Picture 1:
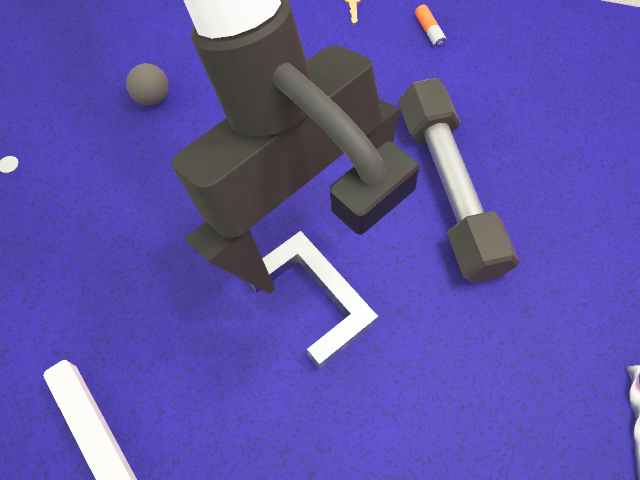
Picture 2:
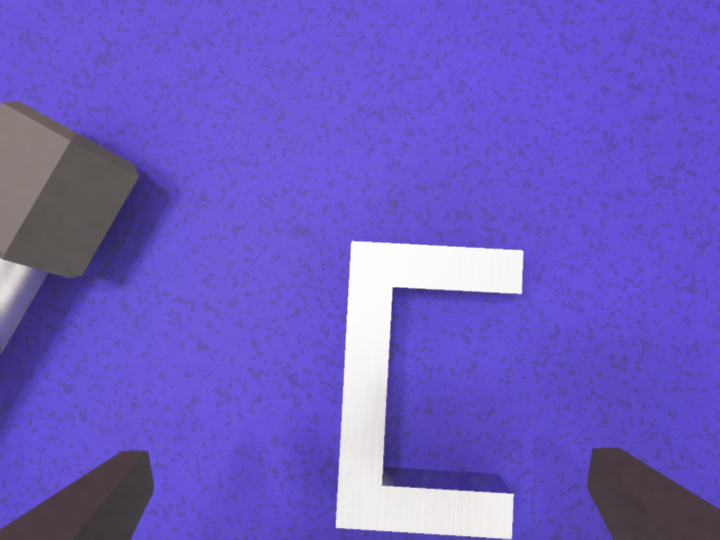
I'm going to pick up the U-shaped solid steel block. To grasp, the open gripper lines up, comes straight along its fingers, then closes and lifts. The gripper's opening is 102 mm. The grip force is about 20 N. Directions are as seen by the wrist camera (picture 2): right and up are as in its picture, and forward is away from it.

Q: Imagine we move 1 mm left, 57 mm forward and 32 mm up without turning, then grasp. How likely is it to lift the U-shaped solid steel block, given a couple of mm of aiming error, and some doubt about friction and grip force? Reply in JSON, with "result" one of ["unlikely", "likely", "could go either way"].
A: {"result": "could go either way"}

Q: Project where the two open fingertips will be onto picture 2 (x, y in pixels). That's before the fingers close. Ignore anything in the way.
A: (219, 310) and (509, 307)

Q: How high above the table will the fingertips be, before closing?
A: 19 mm

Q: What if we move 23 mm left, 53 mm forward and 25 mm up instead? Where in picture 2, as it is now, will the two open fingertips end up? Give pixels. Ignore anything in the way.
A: (153, 332) and (449, 329)

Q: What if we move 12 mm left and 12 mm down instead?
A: (101, 519) and (538, 517)

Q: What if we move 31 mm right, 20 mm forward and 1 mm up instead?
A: (296, 436) and (669, 434)
